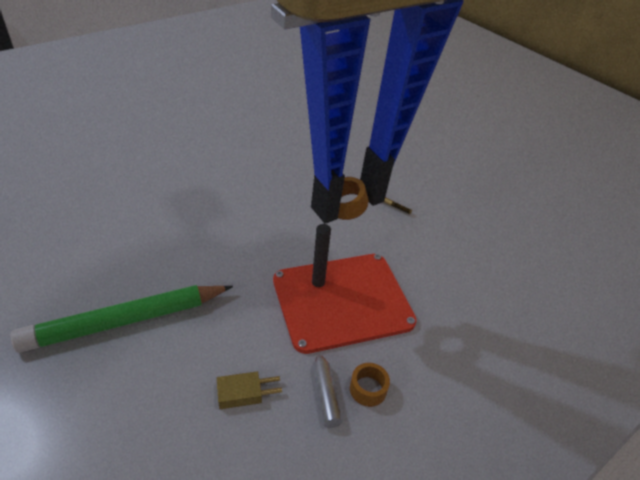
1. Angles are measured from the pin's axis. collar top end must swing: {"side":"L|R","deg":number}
{"side":"R","deg":17.0}
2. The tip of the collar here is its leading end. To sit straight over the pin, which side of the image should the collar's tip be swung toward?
Left
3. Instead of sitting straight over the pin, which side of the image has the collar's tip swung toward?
Right
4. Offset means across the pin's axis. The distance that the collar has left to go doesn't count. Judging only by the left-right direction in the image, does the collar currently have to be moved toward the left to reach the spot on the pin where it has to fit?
Yes
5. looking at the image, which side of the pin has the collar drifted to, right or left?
right
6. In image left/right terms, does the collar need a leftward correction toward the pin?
Yes
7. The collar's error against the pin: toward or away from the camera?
Toward
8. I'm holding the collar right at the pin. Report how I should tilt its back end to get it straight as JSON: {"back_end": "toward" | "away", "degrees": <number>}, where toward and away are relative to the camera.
{"back_end": "away", "degrees": 10.1}
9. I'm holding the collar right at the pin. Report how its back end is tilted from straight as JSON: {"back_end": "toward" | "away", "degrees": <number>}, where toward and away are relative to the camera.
{"back_end": "toward", "degrees": 10.1}
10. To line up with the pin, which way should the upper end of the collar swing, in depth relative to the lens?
Away from the lens
